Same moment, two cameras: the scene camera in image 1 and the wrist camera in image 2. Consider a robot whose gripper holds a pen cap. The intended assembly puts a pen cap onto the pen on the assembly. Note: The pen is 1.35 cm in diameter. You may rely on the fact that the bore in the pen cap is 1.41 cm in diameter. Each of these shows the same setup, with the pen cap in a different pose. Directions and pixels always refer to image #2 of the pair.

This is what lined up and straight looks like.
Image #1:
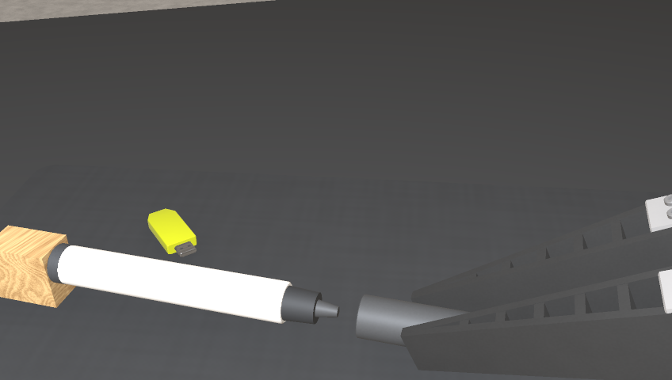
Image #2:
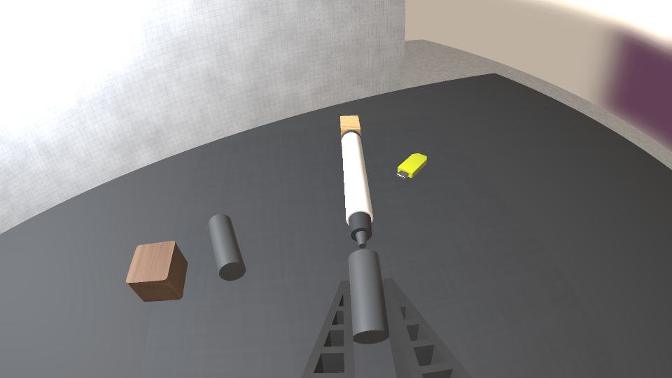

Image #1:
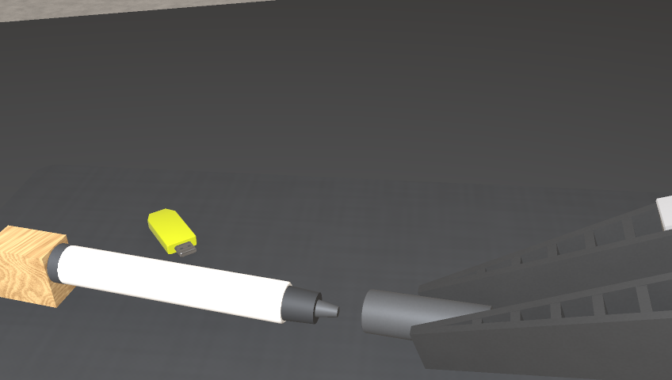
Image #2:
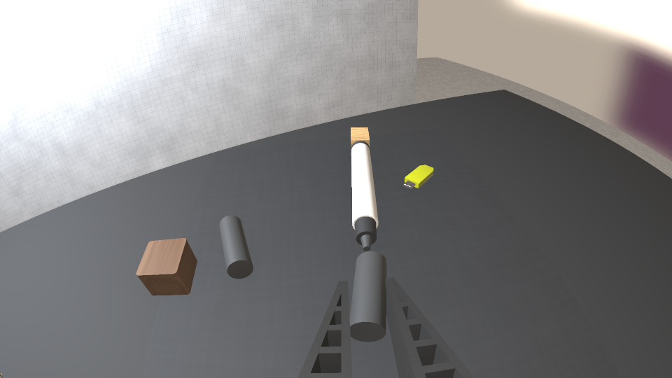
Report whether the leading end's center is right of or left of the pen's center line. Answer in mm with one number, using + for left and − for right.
-2.1

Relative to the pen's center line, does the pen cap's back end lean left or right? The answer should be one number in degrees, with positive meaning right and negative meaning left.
-5

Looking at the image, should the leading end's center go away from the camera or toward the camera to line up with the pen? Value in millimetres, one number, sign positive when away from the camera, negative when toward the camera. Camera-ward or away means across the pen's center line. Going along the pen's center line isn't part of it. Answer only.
1.2

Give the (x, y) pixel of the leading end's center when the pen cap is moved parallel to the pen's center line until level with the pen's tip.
[370, 247]

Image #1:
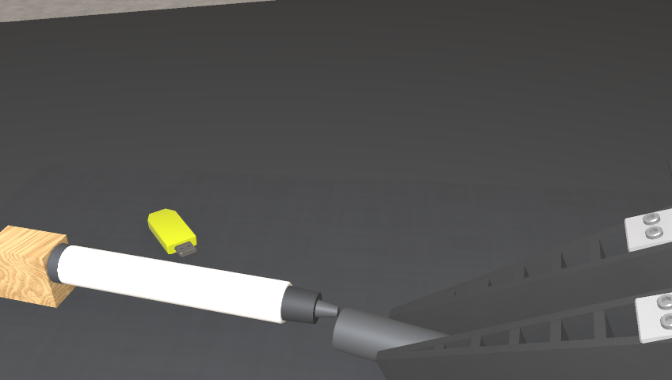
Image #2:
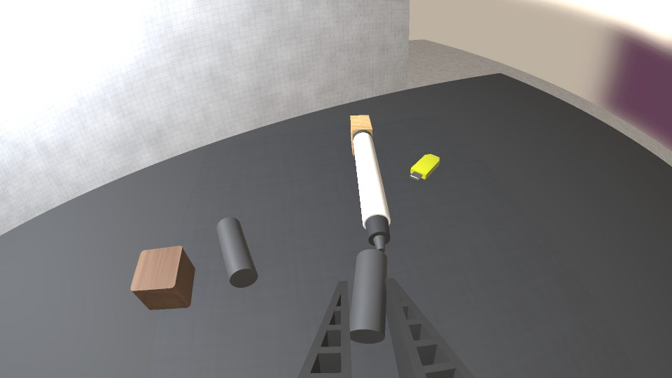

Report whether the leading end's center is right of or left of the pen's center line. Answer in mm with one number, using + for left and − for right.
5.4

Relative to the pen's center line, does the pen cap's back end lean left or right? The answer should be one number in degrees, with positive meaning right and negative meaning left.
-8

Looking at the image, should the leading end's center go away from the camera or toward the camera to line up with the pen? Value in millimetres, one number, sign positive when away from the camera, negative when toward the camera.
-2.7

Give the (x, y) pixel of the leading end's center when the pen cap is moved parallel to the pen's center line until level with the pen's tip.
[371, 255]
